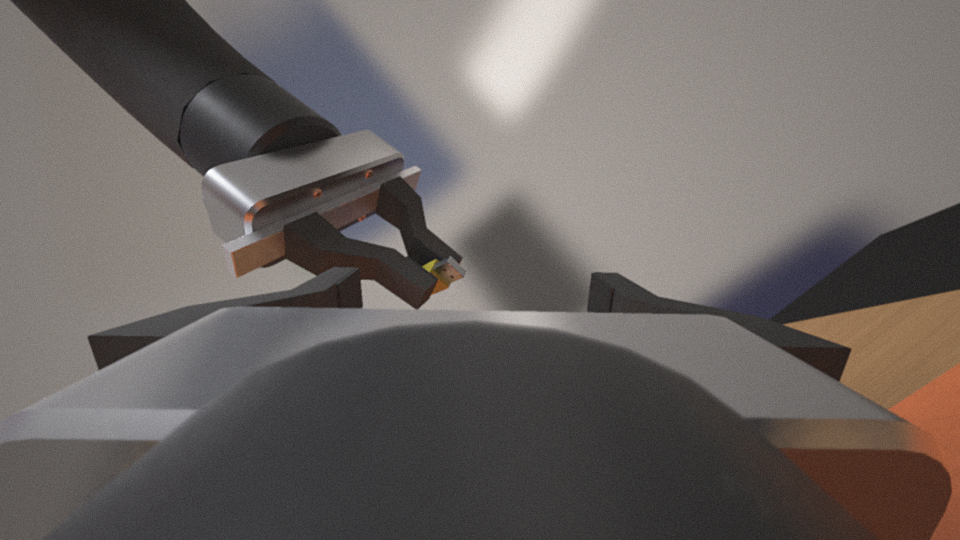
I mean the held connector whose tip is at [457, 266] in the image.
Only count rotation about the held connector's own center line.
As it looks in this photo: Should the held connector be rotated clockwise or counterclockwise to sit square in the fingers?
Clockwise

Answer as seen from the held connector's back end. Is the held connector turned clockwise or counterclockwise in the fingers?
Clockwise
